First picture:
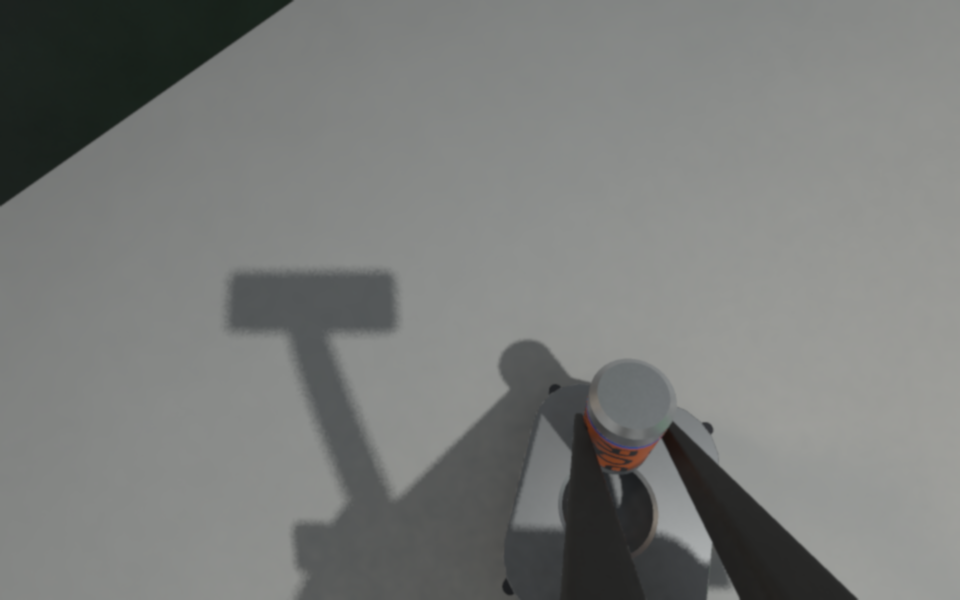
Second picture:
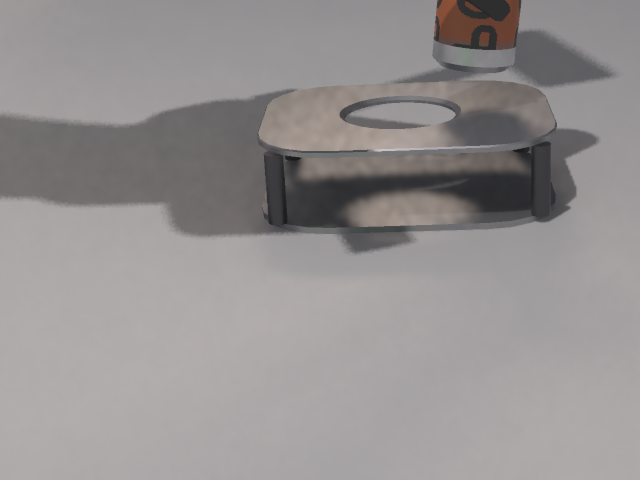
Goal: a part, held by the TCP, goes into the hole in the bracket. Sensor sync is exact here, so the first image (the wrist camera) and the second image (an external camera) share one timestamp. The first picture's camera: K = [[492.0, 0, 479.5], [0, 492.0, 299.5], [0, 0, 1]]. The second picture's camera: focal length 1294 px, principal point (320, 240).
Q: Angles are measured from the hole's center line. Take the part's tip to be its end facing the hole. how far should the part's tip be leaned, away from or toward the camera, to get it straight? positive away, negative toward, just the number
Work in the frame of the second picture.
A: +2°
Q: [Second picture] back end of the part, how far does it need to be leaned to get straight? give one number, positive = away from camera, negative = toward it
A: -2°
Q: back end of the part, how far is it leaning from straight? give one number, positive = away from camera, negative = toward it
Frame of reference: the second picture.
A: +2°
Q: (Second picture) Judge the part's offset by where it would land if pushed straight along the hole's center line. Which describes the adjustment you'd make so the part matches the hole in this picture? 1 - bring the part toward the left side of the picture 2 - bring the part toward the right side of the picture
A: 1
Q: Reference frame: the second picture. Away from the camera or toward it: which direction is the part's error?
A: Away from the camera.
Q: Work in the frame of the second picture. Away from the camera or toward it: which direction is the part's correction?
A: Toward the camera.
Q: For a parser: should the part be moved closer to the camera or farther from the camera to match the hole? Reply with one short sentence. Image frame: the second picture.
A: It should be moved closer to the camera.
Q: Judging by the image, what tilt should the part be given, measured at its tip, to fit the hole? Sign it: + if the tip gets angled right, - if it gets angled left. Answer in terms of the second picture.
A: 7°
